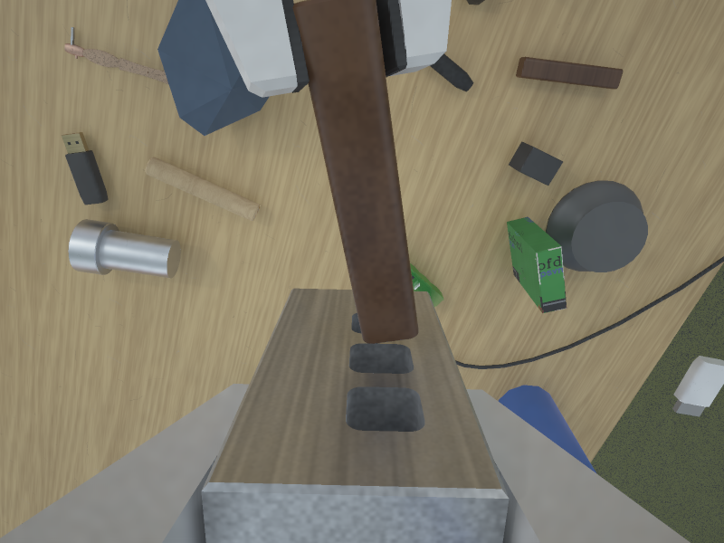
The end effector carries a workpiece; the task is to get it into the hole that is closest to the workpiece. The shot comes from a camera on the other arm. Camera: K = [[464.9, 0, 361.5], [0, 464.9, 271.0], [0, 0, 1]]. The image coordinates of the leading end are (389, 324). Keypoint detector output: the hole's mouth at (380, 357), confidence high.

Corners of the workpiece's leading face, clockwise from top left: (364, 313), (412, 306), (417, 338), (365, 344)
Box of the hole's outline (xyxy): [348, 342, 415, 374]
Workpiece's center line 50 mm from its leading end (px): (347, 76)
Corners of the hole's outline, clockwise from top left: (350, 342), (409, 344), (415, 374), (348, 372)
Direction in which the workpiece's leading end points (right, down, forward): [0.16, 0.84, 0.52]
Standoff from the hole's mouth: 5 mm
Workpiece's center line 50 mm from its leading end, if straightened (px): (401, 69)
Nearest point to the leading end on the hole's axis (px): (381, 335)
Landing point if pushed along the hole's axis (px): (388, 346)
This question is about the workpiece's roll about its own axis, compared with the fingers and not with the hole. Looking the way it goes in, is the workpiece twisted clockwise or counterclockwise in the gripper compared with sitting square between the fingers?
It's twisted clockwise in the gripper.
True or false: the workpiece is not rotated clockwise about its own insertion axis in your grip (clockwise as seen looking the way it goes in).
False
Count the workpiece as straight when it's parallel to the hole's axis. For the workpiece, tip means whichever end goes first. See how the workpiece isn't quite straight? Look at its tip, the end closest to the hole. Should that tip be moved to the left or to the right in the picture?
Left
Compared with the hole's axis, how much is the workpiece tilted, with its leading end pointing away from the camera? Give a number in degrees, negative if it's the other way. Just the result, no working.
15
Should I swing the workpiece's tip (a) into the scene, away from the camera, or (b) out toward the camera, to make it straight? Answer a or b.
b
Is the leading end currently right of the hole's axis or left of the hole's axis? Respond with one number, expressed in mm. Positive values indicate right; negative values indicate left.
2
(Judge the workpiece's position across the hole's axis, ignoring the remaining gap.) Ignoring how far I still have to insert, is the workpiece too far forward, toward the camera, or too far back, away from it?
It's too far back.
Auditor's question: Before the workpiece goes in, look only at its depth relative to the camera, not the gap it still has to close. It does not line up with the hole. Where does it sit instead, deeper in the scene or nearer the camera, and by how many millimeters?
Deeper in the scene, 5 mm
